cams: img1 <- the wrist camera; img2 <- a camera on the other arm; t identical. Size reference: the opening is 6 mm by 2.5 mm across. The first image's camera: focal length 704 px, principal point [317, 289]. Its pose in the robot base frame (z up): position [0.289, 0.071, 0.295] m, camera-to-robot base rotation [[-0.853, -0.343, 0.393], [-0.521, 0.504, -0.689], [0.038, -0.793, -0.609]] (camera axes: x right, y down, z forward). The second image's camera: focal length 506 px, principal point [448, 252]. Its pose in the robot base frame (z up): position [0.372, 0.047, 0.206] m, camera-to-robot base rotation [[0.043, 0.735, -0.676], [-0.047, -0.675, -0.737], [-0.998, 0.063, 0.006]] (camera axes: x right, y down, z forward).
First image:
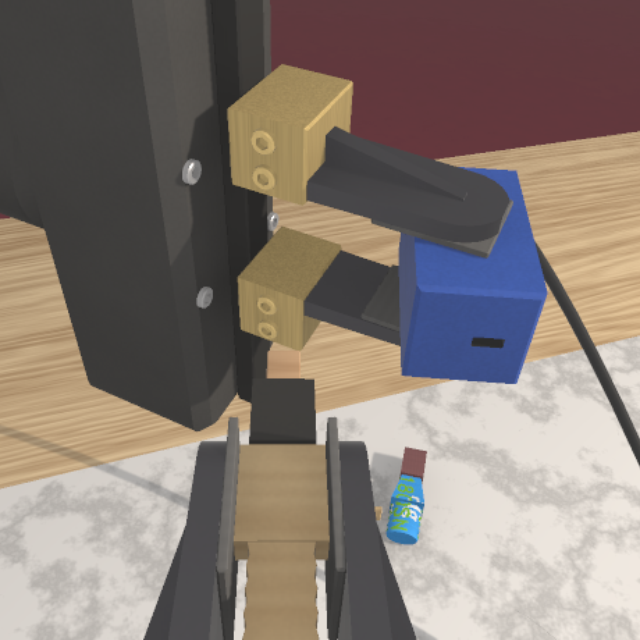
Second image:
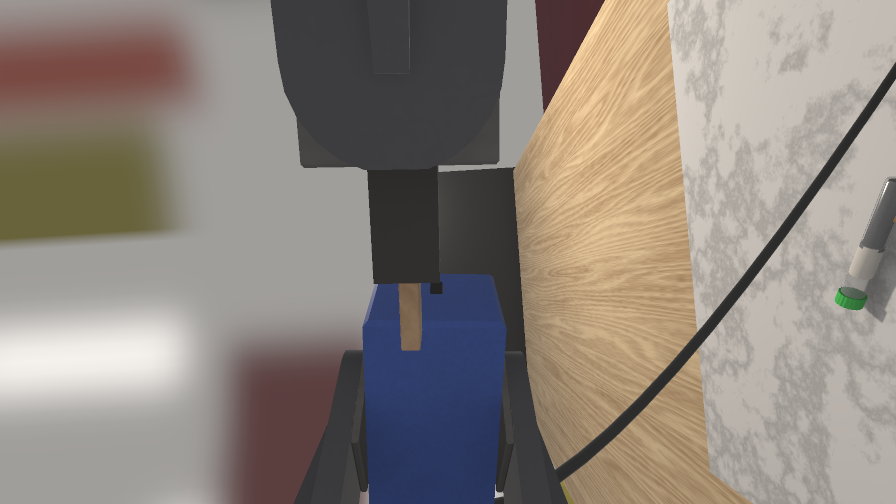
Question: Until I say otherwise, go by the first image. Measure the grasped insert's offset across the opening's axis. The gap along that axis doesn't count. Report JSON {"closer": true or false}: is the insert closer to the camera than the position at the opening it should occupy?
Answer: {"closer": true}
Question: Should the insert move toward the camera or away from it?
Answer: away
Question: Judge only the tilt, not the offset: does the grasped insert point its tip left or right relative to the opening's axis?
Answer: Left
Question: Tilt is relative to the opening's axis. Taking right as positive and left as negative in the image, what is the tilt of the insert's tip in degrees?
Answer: -6°
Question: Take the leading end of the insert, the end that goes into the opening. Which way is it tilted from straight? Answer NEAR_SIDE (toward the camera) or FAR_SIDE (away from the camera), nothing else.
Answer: FAR_SIDE
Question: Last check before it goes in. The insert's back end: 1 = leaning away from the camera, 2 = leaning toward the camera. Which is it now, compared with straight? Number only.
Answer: 2
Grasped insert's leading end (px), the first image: [283, 354]
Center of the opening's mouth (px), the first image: [487, 342]
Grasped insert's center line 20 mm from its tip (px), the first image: [282, 448]
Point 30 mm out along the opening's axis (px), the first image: [508, 483]
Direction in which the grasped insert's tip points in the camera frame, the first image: [-0.03, -0.64, 0.76]
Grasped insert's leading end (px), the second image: [412, 340]
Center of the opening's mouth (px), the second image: [436, 287]
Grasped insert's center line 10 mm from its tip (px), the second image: [409, 261]
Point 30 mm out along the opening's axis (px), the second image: [439, 131]
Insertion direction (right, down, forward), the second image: [-0.02, 0.94, 0.34]
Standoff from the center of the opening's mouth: 9.5 mm
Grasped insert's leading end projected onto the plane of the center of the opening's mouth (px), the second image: [412, 406]
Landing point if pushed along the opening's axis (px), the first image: [289, 317]
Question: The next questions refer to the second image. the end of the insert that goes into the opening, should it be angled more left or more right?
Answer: left
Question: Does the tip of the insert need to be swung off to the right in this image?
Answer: No.
